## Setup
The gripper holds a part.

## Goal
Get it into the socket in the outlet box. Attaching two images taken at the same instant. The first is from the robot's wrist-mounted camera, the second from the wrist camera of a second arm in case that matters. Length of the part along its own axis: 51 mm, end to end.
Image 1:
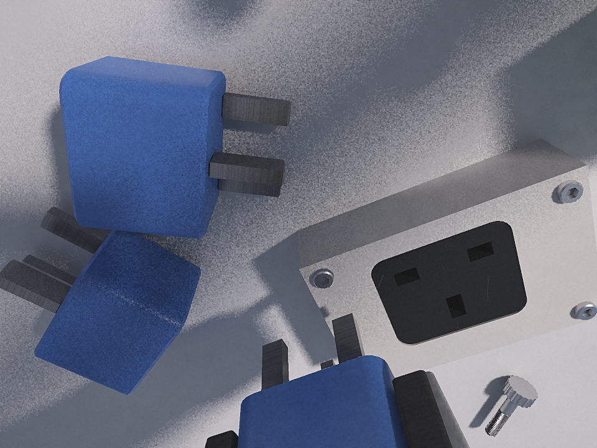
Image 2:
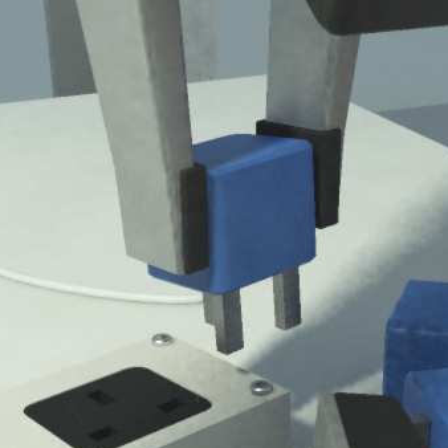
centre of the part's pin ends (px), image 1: (321, 353)
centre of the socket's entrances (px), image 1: (450, 288)
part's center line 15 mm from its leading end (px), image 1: (327, 396)
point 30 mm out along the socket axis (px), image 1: (492, 365)
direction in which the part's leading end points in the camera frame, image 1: [-0.05, -0.50, 0.86]
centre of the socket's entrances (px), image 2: (117, 406)
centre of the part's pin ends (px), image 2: (236, 330)
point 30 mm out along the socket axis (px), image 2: (107, 302)
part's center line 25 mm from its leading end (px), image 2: (230, 246)
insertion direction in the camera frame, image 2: [0.08, 0.89, 0.45]
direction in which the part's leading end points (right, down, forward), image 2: [0.12, 0.90, 0.42]
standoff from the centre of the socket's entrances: 8.7 mm
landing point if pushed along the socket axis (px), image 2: (237, 358)
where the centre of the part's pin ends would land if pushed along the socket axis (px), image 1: (320, 332)

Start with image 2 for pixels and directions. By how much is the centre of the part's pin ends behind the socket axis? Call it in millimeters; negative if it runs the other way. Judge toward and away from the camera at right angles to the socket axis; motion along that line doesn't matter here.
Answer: 25.7

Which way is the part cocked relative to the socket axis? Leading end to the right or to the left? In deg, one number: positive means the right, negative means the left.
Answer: 2

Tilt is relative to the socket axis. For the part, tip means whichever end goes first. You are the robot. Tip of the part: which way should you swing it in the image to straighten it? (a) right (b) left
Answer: b

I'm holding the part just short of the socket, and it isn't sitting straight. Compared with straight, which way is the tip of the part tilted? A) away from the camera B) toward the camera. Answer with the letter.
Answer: B

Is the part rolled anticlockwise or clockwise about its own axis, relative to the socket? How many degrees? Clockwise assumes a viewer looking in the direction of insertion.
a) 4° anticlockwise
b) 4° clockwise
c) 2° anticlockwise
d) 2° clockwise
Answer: c

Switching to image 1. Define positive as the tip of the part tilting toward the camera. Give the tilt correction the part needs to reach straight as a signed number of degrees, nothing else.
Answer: -3
